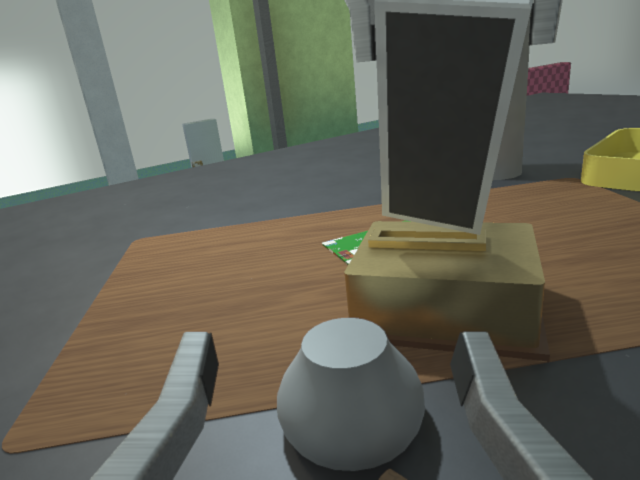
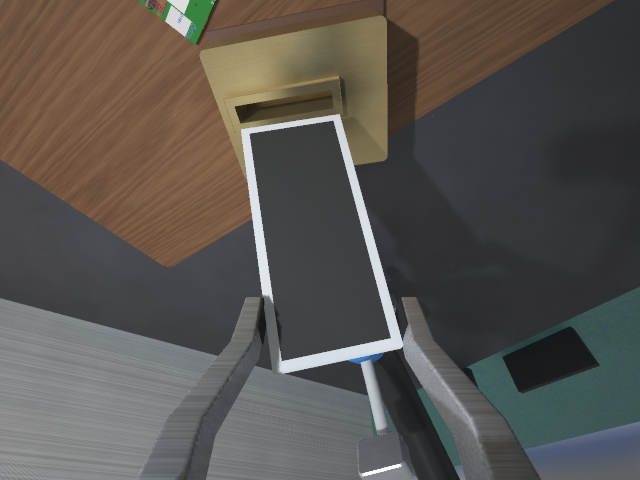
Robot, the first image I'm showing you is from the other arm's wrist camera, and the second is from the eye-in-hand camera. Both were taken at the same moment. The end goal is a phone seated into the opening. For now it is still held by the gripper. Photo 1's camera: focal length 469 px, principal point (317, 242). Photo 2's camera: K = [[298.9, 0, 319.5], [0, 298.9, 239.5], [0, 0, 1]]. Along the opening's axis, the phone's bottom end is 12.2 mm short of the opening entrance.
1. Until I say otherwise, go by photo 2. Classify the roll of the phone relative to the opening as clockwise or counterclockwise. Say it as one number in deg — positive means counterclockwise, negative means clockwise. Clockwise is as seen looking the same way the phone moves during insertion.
-6
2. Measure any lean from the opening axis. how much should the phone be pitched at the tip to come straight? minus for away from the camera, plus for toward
-24°
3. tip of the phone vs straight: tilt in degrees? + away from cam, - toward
-24°
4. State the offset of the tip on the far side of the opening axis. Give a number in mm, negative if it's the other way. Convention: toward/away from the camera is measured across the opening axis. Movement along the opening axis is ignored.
5
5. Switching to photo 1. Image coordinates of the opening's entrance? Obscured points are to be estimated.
(426, 234)
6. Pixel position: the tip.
(431, 220)
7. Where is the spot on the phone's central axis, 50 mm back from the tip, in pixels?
(436, 158)
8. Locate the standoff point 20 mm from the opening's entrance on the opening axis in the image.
(426, 204)
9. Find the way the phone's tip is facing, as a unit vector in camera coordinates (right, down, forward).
[0.13, 0.60, 0.79]
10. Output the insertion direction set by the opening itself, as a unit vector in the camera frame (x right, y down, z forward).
[0.11, 0.92, 0.38]
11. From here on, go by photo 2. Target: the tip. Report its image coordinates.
(291, 125)
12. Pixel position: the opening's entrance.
(284, 107)
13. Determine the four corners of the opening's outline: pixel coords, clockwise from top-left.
(234, 106), (331, 89), (333, 108), (240, 123)
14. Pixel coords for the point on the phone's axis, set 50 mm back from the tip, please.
(306, 199)
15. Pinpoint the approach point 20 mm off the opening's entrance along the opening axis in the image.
(281, 119)
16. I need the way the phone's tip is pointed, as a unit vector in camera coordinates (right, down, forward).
[-0.19, -0.92, 0.34]
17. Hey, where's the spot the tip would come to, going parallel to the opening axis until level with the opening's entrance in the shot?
(292, 117)
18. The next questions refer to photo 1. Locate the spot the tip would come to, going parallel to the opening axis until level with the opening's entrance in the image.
(431, 239)
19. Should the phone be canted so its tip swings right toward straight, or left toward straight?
Right
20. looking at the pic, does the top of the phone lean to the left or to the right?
right
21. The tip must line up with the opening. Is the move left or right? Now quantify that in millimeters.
Left, 3 mm
